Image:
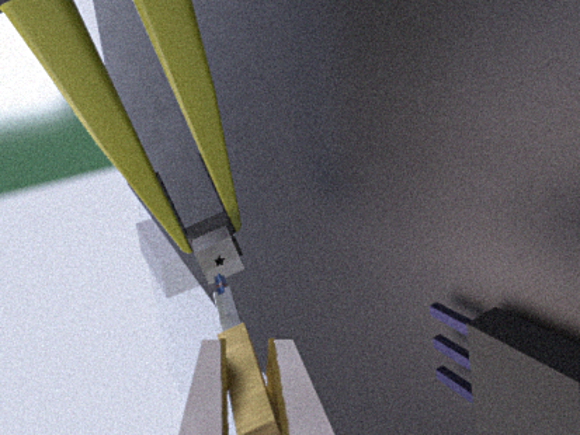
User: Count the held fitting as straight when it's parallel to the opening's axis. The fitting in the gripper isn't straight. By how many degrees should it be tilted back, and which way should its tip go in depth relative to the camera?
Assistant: 5°, tip toward the camera

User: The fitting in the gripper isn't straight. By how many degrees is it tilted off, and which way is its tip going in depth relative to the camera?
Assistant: 5°, tip away from the camera

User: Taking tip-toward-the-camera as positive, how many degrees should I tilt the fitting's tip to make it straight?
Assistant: 5 degrees

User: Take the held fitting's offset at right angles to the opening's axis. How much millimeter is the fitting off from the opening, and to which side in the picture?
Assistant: 2.0 mm to the left

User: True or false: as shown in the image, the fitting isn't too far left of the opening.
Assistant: False
